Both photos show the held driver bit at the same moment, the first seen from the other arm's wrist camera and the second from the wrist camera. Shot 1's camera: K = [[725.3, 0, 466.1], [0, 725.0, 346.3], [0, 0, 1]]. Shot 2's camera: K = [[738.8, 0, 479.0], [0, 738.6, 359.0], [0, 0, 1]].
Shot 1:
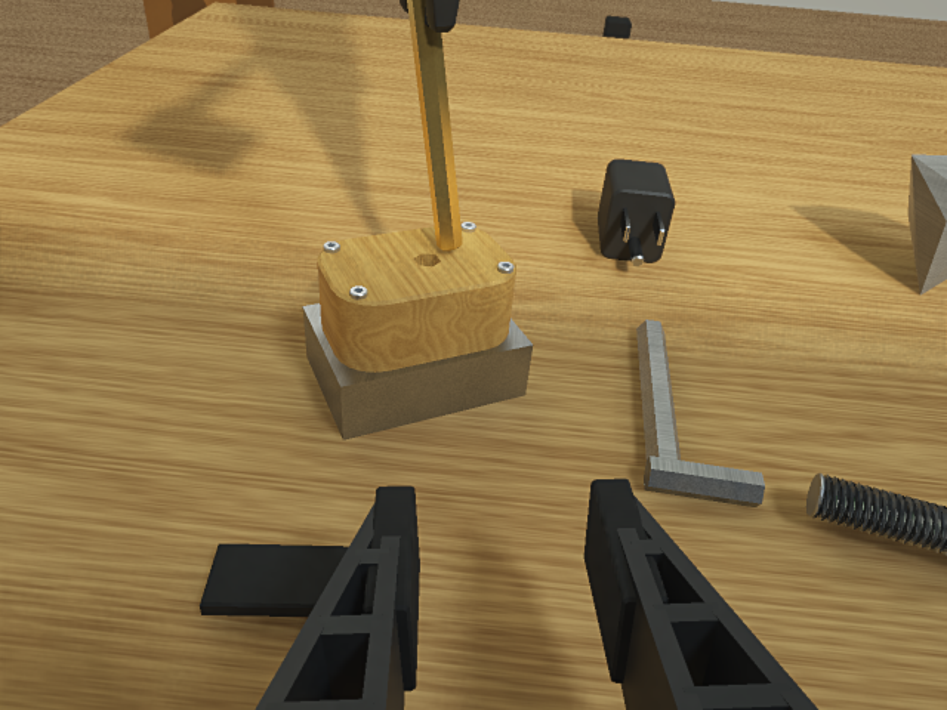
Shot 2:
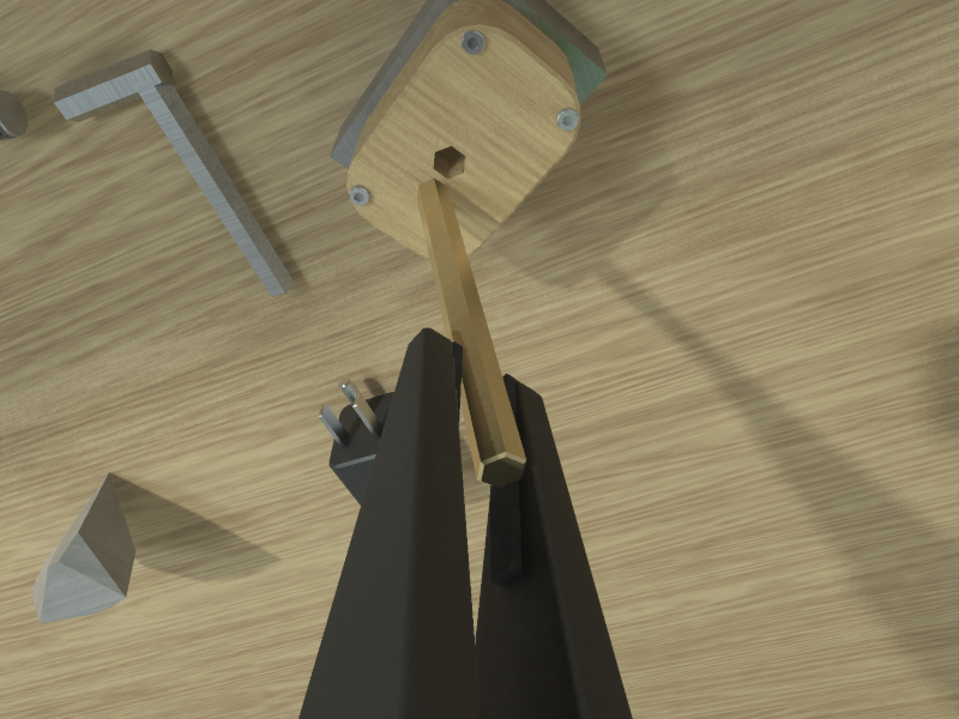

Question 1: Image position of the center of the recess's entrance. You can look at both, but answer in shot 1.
(427, 260)
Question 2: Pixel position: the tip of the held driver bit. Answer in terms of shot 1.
(449, 246)
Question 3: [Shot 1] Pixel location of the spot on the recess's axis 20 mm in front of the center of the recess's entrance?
(429, 193)
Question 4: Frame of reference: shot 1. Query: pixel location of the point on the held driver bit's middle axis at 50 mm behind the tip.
(429, 59)
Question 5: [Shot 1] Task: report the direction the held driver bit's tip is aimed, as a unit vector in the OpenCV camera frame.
[0.09, 0.85, 0.52]
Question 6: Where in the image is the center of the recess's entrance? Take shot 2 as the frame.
(449, 162)
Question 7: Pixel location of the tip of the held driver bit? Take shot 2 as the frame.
(431, 192)
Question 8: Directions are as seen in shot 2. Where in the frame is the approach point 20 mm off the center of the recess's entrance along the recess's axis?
(445, 206)
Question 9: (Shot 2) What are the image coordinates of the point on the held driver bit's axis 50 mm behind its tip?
(466, 328)
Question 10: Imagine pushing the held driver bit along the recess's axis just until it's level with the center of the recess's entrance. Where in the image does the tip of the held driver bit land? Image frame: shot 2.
(432, 186)
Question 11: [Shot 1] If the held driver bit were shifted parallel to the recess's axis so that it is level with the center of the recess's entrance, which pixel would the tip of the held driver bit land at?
(449, 255)
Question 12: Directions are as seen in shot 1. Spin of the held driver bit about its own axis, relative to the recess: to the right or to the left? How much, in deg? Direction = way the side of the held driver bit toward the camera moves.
0.0 degrees
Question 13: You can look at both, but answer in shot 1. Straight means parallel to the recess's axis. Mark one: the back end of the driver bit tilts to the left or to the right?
left
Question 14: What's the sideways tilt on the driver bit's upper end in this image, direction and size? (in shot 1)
Left, 9.0°
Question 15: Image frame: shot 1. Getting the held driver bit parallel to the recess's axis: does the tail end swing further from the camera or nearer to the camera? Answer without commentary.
Nearer
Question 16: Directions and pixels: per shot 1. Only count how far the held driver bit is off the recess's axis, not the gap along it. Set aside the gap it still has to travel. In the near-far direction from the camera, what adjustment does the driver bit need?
Move it nearer the camera.
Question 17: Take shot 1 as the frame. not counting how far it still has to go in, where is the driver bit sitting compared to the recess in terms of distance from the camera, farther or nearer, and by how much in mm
farther, 3.1 mm
